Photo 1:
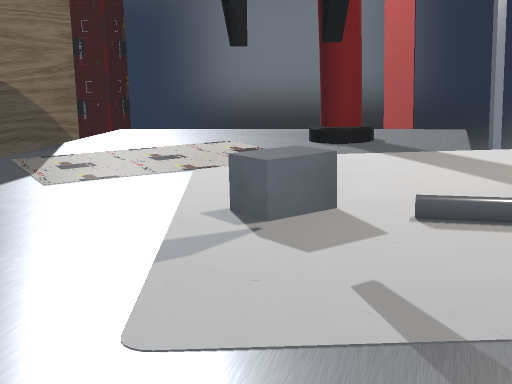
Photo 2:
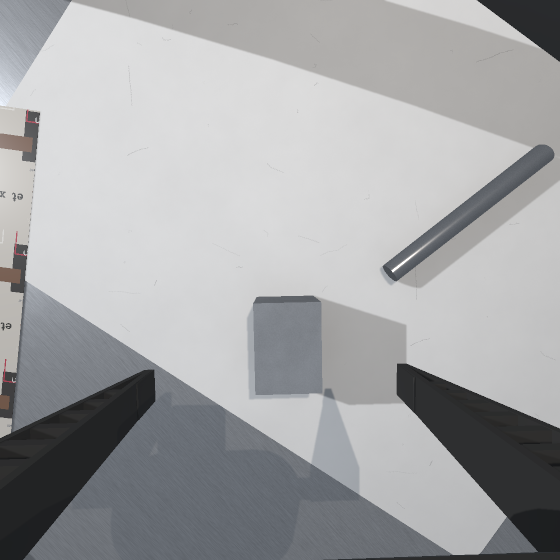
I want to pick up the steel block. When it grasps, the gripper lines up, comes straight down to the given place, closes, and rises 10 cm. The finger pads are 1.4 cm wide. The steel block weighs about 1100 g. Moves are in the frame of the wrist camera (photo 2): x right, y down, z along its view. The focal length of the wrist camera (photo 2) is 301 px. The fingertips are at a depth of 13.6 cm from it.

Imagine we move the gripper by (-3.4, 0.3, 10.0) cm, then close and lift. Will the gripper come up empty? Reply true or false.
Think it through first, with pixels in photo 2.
Open fingertips: (164, 344) and (303, 341)
Their height above the table: 2.5 cm
Way in: a finger hits the steel block at (307, 338).
Answer: true
